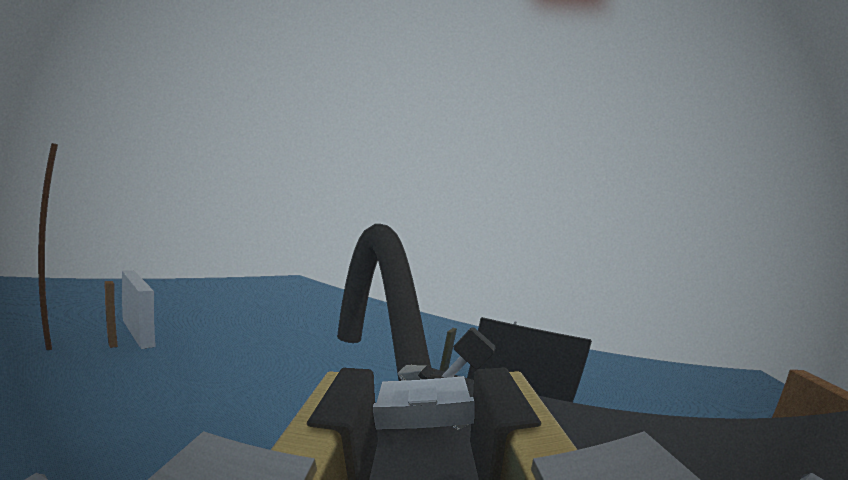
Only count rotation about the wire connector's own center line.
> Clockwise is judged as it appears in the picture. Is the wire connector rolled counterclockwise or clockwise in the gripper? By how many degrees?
4° counterclockwise
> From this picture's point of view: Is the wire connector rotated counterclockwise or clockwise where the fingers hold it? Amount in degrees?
4° counterclockwise
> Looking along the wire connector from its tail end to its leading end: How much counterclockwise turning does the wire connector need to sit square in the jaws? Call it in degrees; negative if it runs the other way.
-4
